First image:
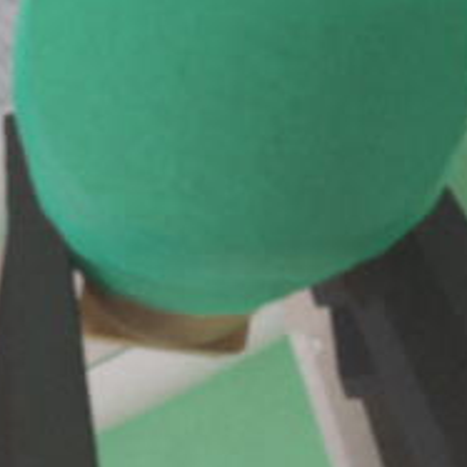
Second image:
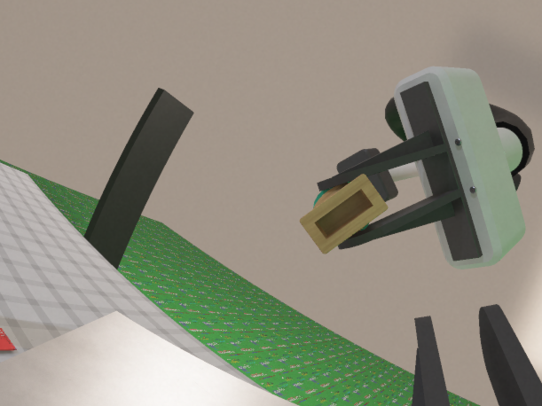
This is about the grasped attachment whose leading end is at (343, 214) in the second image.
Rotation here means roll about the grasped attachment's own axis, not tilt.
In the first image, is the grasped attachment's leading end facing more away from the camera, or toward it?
Away
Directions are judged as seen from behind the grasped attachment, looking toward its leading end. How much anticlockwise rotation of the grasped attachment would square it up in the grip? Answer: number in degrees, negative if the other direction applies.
18
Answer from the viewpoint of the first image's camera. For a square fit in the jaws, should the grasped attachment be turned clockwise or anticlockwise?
Anticlockwise
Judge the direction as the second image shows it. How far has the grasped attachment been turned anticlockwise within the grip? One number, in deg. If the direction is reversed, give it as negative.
18
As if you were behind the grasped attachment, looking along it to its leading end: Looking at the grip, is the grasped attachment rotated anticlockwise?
No
